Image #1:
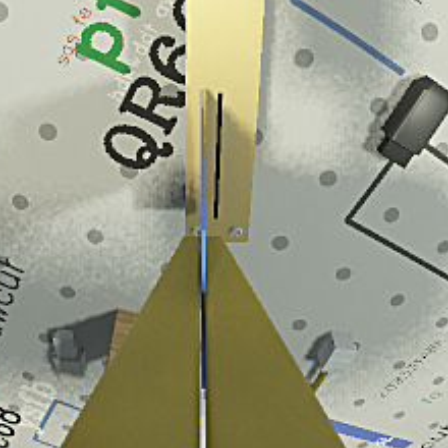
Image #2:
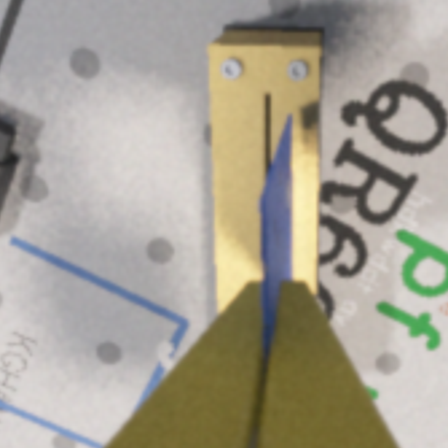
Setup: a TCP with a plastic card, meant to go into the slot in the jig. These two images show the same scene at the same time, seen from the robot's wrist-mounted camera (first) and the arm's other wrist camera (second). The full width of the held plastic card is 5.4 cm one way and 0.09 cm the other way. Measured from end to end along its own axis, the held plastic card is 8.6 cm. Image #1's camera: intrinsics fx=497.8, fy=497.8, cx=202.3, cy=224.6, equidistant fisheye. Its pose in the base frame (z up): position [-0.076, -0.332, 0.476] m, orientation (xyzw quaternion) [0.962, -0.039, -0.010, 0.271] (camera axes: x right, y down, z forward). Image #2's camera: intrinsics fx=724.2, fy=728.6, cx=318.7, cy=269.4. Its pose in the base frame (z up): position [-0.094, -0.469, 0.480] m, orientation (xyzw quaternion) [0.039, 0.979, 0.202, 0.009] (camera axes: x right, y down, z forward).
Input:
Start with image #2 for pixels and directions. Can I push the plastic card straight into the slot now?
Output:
Not yet. Swing the plastic card's tail end 3° further from the camera, pivoting on its tip. Move the plastic card 7.0 mm to the left and 2.4 mm nearer to the camera. Then push it straight in.

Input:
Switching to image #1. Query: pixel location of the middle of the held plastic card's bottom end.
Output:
[201, 156]

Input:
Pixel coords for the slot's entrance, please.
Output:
[218, 159]

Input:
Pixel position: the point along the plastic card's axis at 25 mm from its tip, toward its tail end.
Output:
[201, 190]

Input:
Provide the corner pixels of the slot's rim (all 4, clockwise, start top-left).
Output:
[218, 94], [222, 94], [217, 218], [213, 218]

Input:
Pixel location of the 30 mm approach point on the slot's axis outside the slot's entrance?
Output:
[220, 195]

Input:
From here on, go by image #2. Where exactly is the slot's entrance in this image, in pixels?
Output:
[268, 198]

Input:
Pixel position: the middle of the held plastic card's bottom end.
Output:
[291, 218]

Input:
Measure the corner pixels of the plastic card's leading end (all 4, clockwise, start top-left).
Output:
[288, 118], [292, 118], [294, 310], [291, 310]

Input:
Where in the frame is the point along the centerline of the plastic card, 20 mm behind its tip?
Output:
[288, 242]

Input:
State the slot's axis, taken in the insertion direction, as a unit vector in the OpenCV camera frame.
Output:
[0.00, -0.40, 0.92]

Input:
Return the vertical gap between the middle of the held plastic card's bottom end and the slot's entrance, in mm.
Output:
5.6

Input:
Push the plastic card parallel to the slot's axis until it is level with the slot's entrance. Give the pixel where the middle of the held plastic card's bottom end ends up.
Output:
[292, 211]

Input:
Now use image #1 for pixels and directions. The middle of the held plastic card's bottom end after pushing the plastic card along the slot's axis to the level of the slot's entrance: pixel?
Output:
[201, 151]

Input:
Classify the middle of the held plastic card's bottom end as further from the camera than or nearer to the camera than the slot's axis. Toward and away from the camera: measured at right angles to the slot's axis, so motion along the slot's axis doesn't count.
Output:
nearer

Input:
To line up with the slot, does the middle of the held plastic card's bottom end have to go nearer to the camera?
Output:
no
